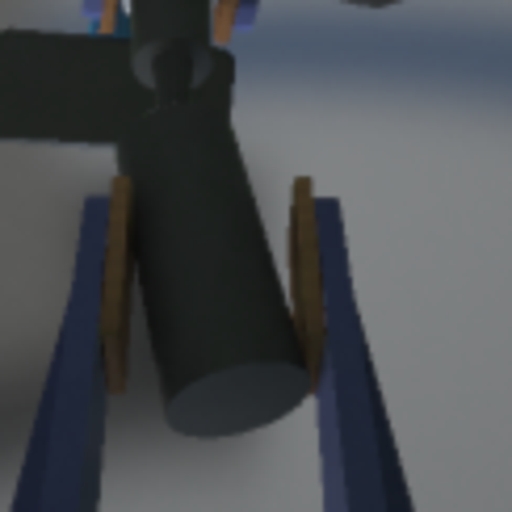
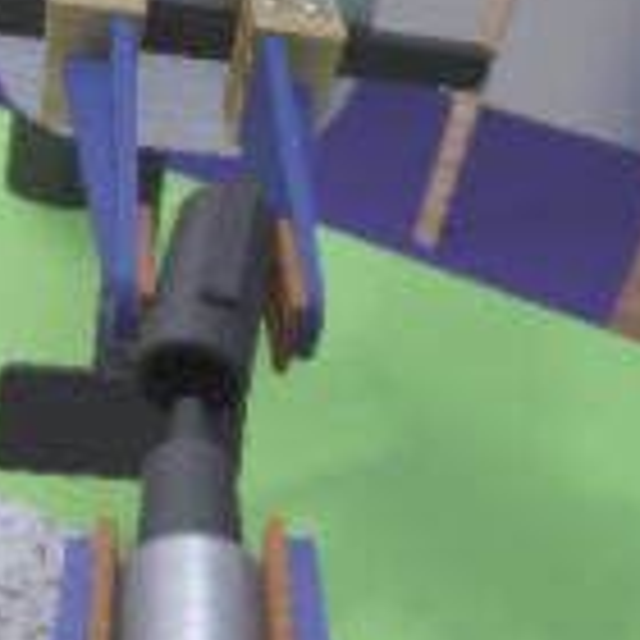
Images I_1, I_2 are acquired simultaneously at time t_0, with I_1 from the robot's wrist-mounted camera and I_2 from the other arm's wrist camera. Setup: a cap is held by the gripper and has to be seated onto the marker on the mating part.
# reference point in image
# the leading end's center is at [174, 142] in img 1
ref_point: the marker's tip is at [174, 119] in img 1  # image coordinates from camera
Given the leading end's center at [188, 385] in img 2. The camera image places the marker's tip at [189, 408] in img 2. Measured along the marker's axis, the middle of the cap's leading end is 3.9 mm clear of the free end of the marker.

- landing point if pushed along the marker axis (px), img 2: [188, 407]
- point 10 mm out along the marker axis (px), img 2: [188, 353]
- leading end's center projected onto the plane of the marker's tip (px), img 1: [173, 120]
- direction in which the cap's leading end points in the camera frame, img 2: [-0.17, 0.65, -0.74]
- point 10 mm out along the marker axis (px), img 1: [176, 180]
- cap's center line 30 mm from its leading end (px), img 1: [227, 355]
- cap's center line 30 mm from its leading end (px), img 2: [221, 246]
